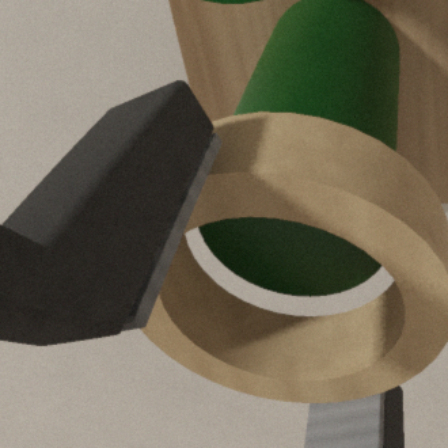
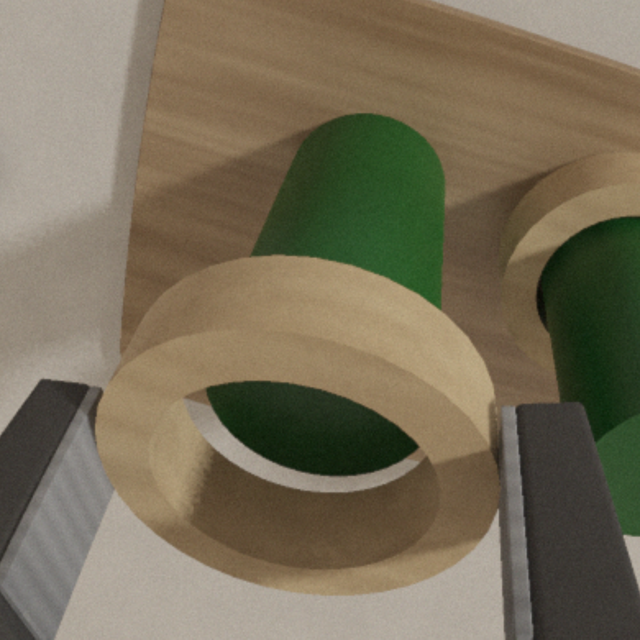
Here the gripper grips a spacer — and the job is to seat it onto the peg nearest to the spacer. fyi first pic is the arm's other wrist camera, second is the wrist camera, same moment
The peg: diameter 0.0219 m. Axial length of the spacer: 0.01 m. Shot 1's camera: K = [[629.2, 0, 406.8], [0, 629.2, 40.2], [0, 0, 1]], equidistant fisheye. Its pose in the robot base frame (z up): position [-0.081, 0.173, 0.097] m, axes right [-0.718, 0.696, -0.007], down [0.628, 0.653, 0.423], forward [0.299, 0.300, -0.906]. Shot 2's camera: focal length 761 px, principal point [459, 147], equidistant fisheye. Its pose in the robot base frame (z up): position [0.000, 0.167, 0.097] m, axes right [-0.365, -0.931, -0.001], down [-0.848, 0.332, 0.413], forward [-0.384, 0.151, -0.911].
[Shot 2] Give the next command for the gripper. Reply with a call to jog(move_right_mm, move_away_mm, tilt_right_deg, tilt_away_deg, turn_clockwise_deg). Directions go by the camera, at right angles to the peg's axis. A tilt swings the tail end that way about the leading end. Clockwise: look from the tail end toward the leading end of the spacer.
jog(0.7, 0.0, 0, 0, 0)
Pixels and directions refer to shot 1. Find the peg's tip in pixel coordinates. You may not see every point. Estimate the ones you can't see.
[292, 230]
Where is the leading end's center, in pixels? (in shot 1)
[292, 243]
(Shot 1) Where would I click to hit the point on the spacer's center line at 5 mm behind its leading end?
[285, 277]
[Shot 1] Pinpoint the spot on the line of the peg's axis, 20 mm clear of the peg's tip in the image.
[259, 381]
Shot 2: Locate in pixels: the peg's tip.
[318, 399]
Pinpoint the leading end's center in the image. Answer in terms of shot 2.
[308, 408]
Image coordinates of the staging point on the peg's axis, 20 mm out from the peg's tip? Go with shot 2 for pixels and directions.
[281, 579]
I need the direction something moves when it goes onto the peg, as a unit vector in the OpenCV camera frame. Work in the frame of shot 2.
[0.00, -0.41, 0.91]
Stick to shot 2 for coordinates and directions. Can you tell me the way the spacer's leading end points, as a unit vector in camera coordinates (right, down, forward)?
[0.00, -0.42, 0.91]
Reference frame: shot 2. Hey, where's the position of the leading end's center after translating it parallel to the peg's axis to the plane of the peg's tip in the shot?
[311, 397]
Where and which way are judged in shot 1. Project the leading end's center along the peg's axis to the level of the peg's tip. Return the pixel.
[294, 235]
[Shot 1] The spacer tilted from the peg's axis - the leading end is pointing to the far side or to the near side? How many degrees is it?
0 degrees
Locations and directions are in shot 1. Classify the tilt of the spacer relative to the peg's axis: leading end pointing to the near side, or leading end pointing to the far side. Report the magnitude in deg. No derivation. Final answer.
0 degrees
